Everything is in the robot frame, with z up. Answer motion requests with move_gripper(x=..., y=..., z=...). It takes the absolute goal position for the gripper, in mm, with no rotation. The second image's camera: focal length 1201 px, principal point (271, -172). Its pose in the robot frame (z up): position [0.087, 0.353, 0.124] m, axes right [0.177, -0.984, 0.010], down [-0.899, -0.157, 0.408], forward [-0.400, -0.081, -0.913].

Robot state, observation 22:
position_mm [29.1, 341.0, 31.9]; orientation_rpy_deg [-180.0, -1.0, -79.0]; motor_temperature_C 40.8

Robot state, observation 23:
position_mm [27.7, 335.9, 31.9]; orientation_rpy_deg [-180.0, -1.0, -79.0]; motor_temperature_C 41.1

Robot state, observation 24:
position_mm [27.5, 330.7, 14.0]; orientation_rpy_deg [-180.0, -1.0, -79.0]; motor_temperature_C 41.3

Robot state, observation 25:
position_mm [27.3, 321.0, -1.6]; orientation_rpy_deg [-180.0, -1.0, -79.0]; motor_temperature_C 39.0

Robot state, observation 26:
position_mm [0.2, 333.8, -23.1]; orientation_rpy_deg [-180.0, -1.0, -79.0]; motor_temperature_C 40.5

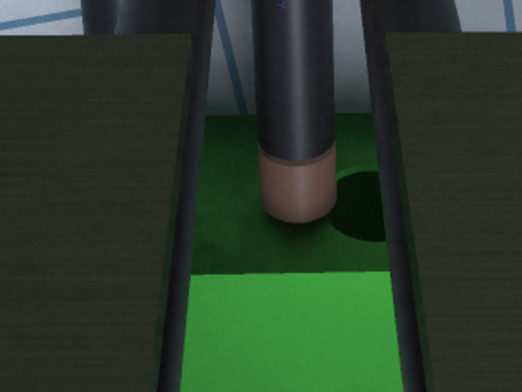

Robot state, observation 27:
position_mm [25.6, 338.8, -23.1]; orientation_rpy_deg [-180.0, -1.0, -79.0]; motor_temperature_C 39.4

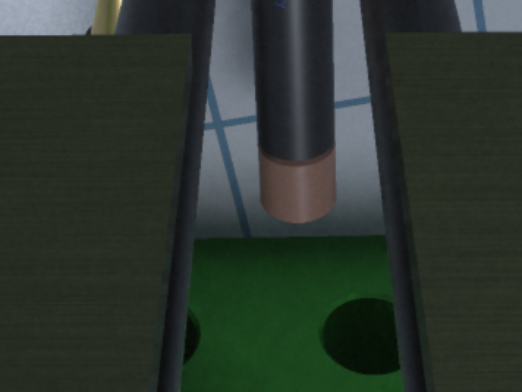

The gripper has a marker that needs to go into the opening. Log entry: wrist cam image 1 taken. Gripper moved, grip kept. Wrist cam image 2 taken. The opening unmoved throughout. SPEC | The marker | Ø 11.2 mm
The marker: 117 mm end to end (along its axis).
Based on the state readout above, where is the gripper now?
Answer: [25.6, 338.8, -23.1]
